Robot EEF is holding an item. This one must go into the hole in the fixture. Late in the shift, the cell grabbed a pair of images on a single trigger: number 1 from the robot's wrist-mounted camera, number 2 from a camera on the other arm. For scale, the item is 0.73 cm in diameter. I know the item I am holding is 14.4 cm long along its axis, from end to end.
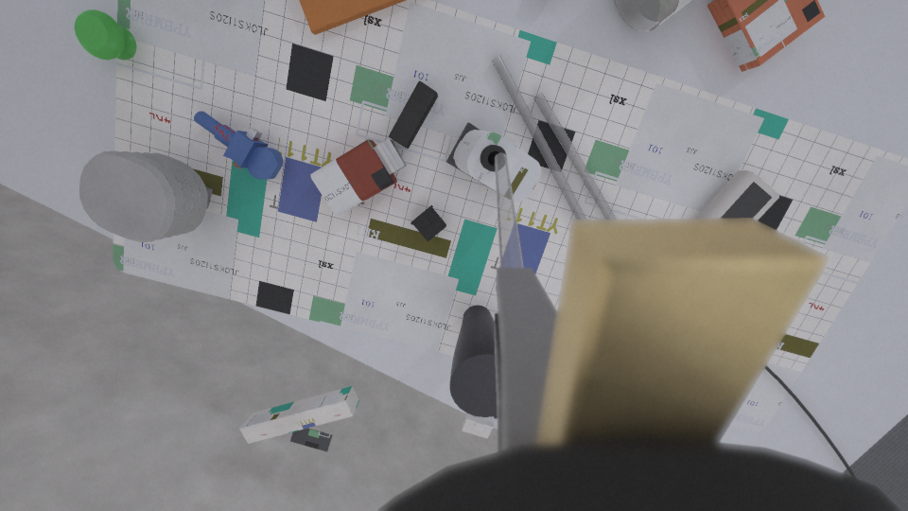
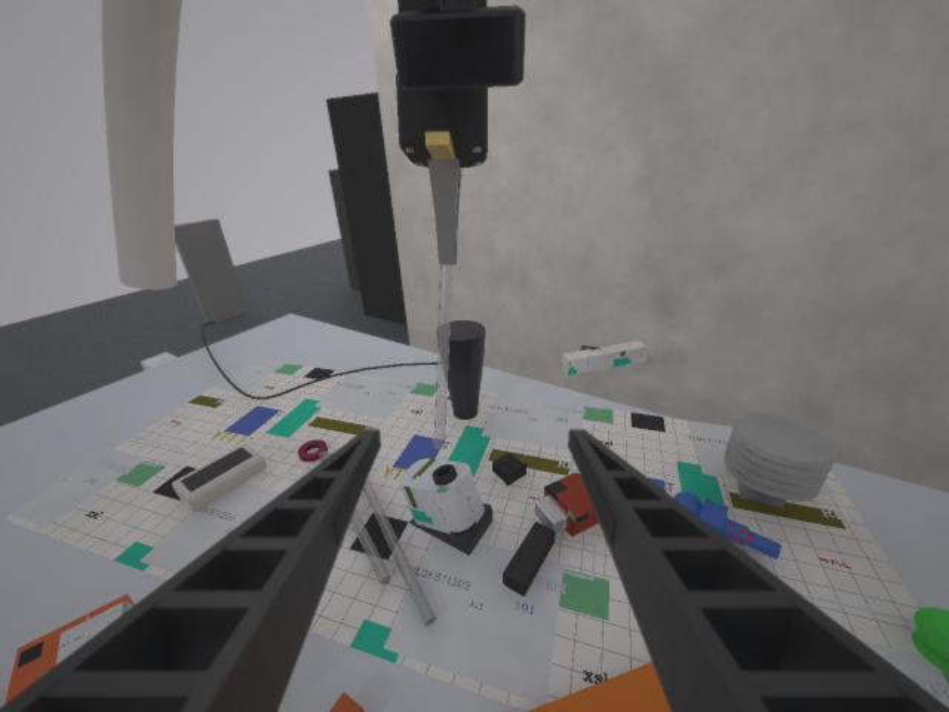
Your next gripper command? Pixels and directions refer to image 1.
Swing the item's rear end 17° up in the image and 15° away from the camera, pivoting on its tip. Shift the item 1.0 mm down in the image and 4.8 mm away from the camera. Then guide it straight in.
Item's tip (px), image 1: (500, 159)
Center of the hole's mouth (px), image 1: (494, 158)
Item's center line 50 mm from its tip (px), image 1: (504, 195)
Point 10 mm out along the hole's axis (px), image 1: (500, 160)
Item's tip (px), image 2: (439, 447)
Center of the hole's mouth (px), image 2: (443, 471)
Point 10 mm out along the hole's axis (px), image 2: (438, 459)
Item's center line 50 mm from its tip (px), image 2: (442, 372)
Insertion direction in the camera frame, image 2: [0.29, 0.91, 0.31]
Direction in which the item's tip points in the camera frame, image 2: [-0.05, 0.99, 0.14]
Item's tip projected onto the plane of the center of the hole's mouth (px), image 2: (448, 472)
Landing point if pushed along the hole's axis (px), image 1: (488, 154)
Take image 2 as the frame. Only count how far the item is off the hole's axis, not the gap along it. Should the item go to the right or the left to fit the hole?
It should go to the left.
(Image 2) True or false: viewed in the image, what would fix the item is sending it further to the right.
False
